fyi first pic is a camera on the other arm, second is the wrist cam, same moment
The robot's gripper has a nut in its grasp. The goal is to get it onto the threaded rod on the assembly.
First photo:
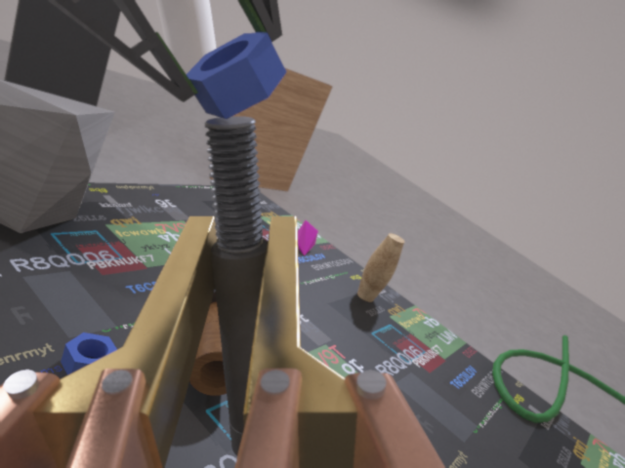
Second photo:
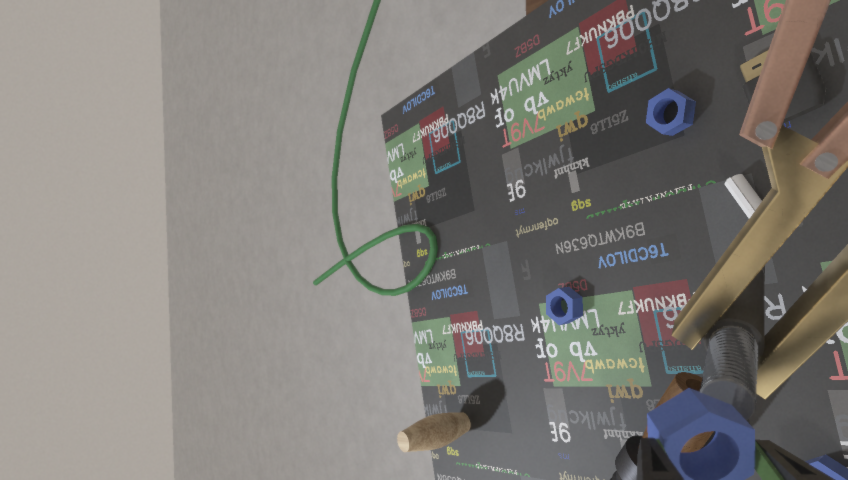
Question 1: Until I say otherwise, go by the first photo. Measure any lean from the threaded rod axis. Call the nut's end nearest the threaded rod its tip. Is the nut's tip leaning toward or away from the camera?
It's leaning away from the camera.

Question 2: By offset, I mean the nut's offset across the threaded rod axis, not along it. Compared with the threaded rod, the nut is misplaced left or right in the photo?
Right

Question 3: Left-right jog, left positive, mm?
4 mm

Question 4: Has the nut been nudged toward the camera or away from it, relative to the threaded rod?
Away from it

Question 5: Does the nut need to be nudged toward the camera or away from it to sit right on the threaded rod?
Toward it

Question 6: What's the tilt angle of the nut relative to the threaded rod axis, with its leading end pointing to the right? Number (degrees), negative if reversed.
26

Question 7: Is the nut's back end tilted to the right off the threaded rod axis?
No

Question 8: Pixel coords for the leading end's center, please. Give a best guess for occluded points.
(246, 93)

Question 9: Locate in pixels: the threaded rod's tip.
(229, 120)

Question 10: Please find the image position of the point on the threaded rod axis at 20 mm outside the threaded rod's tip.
(222, 25)

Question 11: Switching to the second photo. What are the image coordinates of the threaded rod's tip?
(726, 402)

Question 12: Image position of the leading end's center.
(688, 429)

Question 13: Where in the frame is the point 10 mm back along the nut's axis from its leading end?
(708, 456)

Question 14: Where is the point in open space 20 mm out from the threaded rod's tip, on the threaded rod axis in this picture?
(721, 453)

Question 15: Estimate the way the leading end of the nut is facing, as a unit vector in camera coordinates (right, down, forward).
[0.03, -0.26, 0.97]

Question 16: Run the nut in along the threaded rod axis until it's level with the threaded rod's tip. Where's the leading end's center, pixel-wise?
(691, 418)

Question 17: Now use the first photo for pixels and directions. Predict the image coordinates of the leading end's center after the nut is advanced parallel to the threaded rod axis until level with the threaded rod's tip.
(247, 113)
